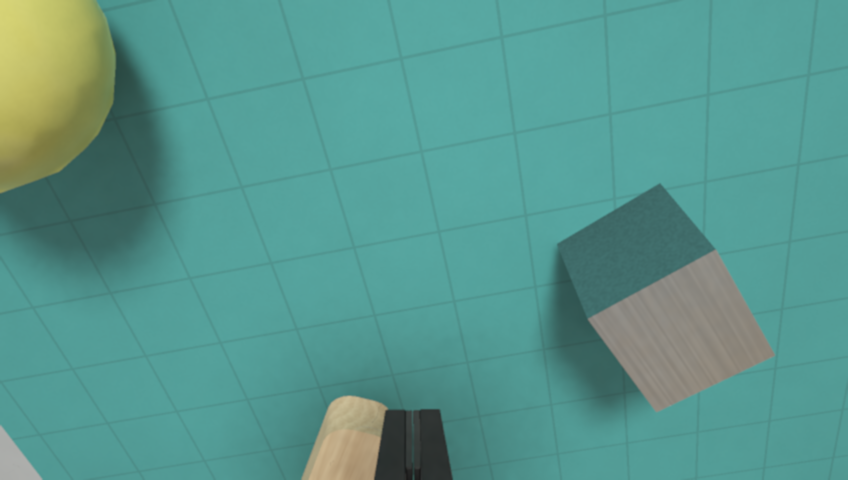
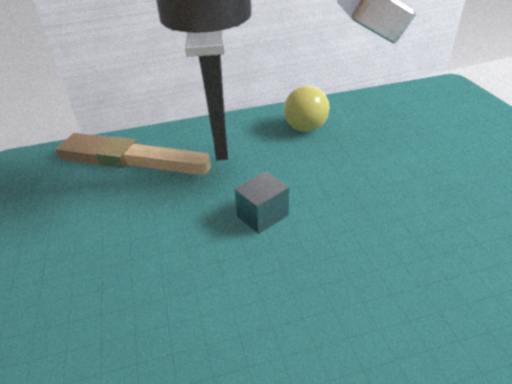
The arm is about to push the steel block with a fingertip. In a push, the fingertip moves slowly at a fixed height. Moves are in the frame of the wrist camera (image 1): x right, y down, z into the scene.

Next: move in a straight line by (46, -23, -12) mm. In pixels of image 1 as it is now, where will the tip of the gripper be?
(627, 337)

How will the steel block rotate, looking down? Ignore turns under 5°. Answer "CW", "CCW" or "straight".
straight
